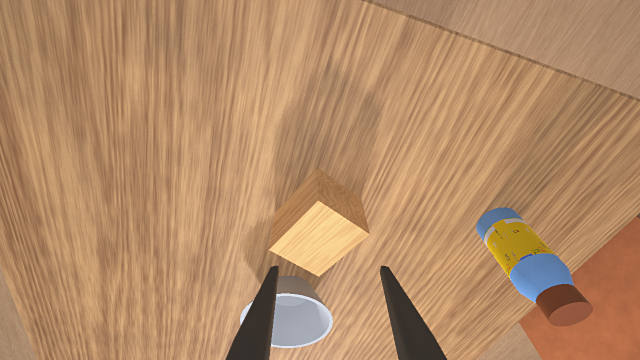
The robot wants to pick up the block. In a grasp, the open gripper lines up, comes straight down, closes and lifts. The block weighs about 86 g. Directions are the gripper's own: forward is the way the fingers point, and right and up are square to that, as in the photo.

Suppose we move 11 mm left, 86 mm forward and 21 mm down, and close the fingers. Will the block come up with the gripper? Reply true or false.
false

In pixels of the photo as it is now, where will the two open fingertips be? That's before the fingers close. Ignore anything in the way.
[276, 200] and [340, 200]

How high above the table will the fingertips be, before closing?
25 mm
